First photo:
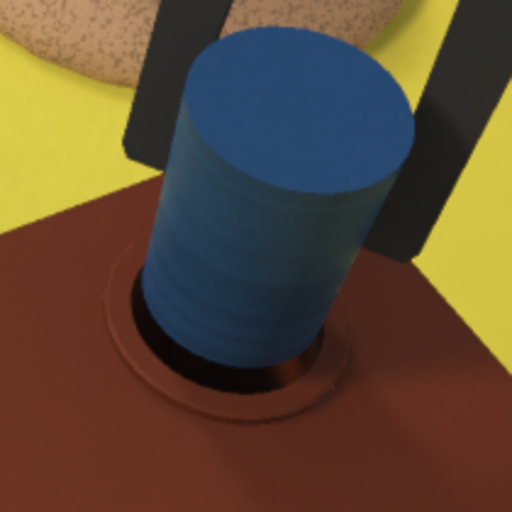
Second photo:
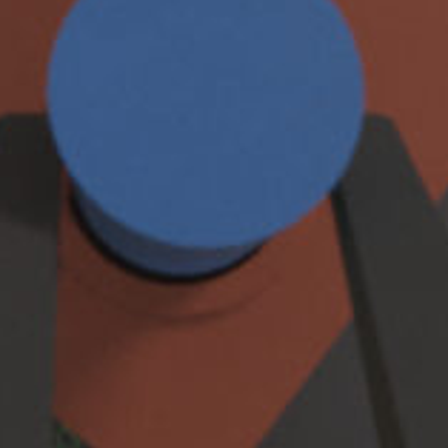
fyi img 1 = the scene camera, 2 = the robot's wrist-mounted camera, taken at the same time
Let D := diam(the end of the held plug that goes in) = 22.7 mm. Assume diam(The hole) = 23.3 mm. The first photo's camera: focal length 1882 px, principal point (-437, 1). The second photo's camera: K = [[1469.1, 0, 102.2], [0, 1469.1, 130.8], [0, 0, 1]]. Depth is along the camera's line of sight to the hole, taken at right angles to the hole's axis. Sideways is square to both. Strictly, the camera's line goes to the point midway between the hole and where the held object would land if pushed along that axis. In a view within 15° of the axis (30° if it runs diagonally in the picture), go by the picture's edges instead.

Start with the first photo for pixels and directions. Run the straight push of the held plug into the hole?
Yes. It's lined up and straight, so push it straight in.
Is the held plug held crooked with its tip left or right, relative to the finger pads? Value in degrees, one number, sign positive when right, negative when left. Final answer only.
0
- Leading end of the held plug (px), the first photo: (232, 292)
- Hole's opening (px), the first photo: (226, 313)
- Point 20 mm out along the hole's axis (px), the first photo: (260, 217)
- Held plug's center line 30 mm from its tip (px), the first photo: (287, 138)
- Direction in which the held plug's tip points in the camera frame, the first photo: [0.05, 0.69, 0.72]
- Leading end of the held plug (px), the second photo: (181, 166)
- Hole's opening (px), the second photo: (177, 172)
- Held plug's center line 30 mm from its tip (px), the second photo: (200, 104)
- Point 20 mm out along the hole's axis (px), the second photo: (188, 135)
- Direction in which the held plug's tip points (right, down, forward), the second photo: [0.00, 0.19, 0.98]
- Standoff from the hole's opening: 4.3 mm
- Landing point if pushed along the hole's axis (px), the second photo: (179, 173)
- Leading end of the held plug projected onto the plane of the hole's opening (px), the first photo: (225, 312)
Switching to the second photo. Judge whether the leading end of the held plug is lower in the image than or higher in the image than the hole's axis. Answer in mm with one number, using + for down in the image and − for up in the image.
0.1
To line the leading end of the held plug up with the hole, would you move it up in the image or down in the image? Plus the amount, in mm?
Up, 0.1 mm
